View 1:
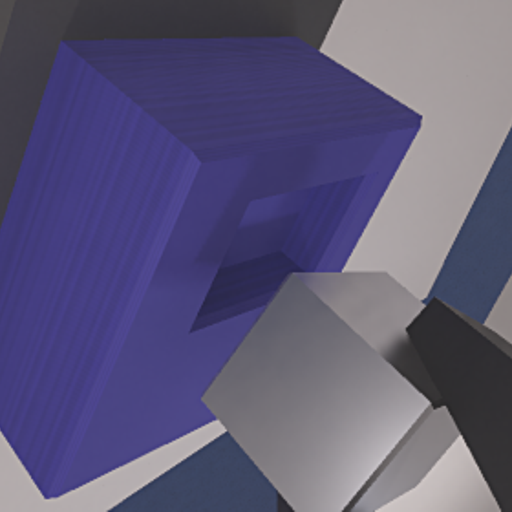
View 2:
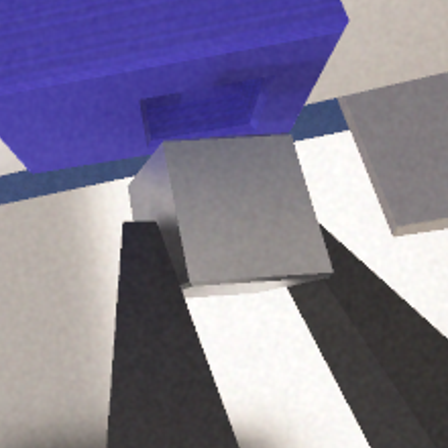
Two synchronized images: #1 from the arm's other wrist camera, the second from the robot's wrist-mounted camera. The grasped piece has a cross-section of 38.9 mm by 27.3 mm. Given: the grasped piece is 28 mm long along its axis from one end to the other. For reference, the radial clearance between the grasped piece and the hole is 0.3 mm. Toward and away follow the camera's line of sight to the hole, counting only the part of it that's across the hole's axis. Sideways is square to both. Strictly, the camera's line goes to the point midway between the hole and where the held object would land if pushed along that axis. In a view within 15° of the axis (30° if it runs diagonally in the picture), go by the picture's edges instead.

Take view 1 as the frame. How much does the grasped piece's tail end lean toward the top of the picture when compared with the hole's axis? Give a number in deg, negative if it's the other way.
-2
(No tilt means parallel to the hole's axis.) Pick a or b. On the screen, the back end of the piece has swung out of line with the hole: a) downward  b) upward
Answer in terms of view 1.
a
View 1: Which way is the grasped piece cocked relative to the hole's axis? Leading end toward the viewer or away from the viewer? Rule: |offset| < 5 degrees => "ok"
ok
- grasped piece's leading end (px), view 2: (199, 160)
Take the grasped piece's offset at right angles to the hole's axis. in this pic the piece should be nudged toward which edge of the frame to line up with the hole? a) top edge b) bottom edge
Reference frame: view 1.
a
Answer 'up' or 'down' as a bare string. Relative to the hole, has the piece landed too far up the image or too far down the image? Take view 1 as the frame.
down
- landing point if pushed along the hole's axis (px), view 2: (185, 105)
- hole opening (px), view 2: (203, 116)
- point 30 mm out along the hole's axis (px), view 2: (236, 237)
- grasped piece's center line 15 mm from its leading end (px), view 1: (361, 391)
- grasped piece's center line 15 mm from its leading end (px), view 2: (214, 227)
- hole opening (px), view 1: (288, 248)
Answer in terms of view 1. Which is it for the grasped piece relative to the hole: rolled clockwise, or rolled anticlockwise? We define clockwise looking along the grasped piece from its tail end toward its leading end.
clockwise
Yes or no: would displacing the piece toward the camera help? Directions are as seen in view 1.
No
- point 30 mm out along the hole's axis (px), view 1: (414, 357)
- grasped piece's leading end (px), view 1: (297, 327)
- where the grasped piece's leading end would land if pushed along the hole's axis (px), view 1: (244, 278)
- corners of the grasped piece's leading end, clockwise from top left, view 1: (289, 273), (378, 271), (303, 370), (202, 391)
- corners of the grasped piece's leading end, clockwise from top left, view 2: (164, 139), (285, 132), (227, 176), (130, 182)
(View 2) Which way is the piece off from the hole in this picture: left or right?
left
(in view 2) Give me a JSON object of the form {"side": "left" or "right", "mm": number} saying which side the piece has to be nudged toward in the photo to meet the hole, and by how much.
{"side": "right", "mm": 4}
